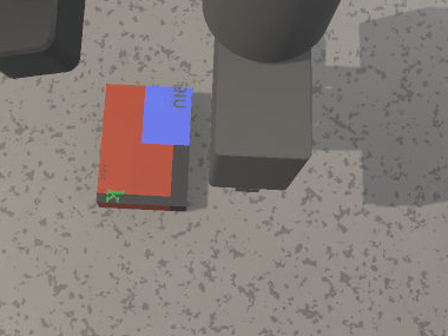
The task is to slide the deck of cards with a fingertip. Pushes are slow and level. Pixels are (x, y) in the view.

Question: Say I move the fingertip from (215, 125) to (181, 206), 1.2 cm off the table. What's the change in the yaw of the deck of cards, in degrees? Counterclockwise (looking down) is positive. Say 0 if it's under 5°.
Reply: -8
